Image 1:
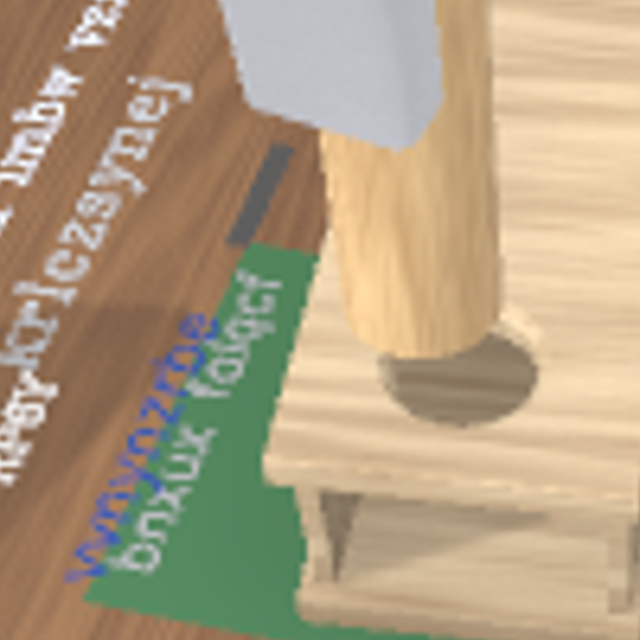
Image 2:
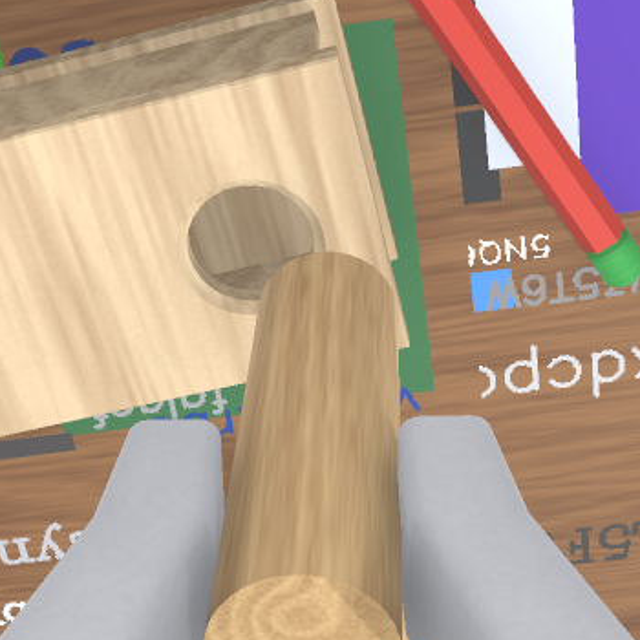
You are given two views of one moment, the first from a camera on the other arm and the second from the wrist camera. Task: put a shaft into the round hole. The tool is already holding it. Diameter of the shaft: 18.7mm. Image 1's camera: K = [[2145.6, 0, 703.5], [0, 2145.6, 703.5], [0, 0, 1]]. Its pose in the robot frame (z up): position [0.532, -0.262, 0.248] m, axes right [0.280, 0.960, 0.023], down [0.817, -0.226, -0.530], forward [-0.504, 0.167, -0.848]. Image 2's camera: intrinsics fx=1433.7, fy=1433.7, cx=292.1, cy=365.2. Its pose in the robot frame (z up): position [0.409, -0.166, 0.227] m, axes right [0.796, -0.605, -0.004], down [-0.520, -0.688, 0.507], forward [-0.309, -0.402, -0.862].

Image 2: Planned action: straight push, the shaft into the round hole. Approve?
Not yet. Swing the shaft's rear end 3.1° to the right, pivoting on its tip. Shift the shaft 11.1 mm to the left and 1.5 mm further from the camera. Then slide it straight in.
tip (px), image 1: (422, 301)
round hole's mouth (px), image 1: (465, 360)
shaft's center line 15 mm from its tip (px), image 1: (414, 203)
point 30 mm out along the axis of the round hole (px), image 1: (446, 190)
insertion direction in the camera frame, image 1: [-0.02, 0.53, 0.85]
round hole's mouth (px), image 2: (250, 249)
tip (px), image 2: (328, 314)
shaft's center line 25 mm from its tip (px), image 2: (320, 414)
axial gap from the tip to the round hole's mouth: 22.8 mm
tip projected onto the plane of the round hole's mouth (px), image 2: (325, 240)
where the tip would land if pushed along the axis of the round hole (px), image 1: (438, 425)

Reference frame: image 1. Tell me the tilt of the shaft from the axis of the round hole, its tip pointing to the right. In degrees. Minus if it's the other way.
-1.5
